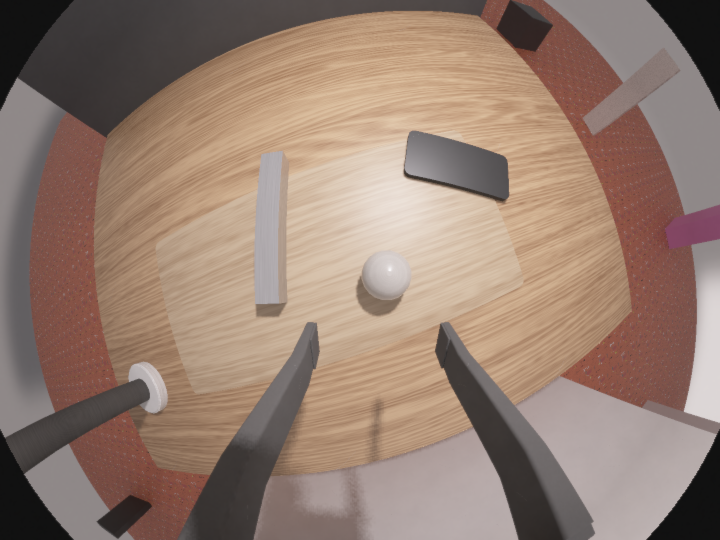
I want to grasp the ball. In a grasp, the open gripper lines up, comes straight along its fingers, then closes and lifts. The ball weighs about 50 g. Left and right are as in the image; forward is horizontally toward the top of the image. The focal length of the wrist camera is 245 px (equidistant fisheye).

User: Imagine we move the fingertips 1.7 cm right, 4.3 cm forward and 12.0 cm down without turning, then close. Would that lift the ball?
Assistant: Yes
